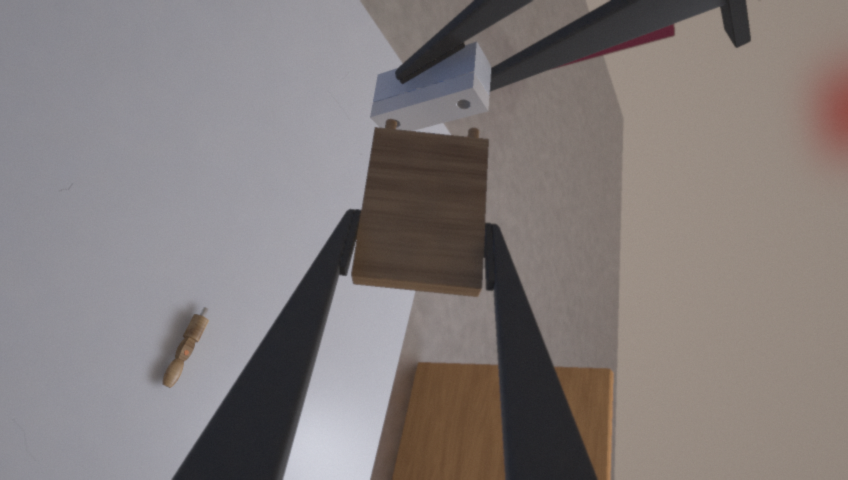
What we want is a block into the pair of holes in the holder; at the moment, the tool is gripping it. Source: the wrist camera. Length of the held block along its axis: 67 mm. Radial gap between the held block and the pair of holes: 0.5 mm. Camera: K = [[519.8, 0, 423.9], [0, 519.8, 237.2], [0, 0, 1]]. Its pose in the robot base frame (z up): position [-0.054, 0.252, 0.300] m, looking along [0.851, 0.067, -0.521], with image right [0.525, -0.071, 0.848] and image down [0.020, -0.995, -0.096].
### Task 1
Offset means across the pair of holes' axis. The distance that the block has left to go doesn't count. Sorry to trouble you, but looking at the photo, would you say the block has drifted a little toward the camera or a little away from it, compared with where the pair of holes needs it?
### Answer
toward
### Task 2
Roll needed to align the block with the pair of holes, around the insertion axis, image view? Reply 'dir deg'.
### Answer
ccw 32
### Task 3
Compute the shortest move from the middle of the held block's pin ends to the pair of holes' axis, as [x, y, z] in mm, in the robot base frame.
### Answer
[1.6, -0.9, -4.3]
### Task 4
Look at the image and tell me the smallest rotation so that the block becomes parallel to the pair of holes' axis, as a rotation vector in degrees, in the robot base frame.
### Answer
[1, 0, 0]
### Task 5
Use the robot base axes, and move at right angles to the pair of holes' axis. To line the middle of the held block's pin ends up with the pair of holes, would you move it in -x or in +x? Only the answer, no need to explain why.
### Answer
+x
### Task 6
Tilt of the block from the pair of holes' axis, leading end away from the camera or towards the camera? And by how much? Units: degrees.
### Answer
0 deg
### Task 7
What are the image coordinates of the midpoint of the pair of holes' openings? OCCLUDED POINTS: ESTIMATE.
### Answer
x=427, y=114
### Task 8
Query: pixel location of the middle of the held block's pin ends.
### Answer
x=432, y=125
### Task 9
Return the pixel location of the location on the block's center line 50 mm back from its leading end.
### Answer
x=420, y=240
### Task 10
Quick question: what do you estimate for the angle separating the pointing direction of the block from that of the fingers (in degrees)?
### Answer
26 deg
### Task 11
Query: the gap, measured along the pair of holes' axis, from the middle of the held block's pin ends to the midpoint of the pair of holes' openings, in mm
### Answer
8.2 mm
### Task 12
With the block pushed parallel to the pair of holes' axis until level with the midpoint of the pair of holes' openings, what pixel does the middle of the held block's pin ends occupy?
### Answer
x=434, y=109
